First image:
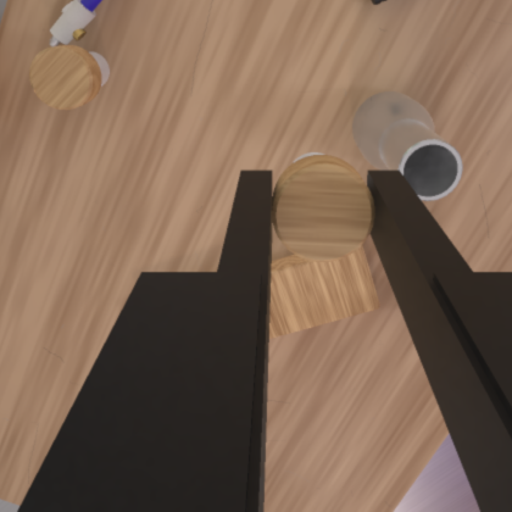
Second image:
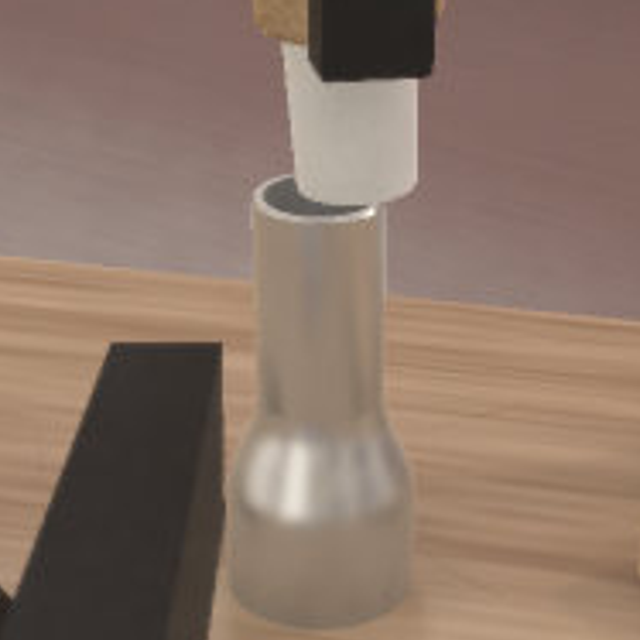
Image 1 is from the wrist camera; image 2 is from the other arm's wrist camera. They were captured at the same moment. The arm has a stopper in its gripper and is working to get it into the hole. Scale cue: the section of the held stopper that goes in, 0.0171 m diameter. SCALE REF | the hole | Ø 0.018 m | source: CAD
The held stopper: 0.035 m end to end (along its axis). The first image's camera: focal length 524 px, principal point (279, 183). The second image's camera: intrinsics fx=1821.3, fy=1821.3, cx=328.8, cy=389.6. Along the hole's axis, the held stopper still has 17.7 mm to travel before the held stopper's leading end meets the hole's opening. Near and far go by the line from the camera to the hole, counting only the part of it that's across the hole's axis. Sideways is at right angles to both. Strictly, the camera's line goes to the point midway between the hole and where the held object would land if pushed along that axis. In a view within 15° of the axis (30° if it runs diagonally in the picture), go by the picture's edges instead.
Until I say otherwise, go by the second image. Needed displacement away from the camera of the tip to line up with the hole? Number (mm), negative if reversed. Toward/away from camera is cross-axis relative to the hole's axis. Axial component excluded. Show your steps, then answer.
The second image: tip at (356, 182), hole at (319, 195)
The first image: tip at (313, 178), hole at (430, 171)
Let g be the gap along the axis, d the offset away from the second image's camera, and s the offset to the right in the second image
s ≈ 5.4 mm
In the second image it looks 1.7 mm out along the axis: 0.93 g + 0.37 d = 1.7
In the first image it looks -21.0 mm out along the axis: 0.39 g + 0.78 d + 0.5 s = -21.0
Solving: g = 17.4 mm, d = -39.1 mm
=> +39.1
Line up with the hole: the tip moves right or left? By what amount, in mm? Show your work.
Tip at (356, 182), hole at (319, 195)
Gap along the axis ≈ 17.7 mm
Pushed straight in, it lands at (355, 302)
Its miss has a component of 36.5 px right
Scale that way ≈ 6.8 px/mm
Offset = 36.5 / 6.8 = 5.4 mm
=> left, 5.4 mm
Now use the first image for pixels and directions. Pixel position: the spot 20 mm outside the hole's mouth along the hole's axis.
(449, 190)
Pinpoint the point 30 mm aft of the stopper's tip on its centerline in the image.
(322, 209)
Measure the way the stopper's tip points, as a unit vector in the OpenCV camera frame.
[0.00, -0.25, 0.97]
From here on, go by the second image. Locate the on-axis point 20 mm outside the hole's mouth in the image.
(319, 71)
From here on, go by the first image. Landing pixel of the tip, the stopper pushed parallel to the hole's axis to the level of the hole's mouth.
(310, 162)
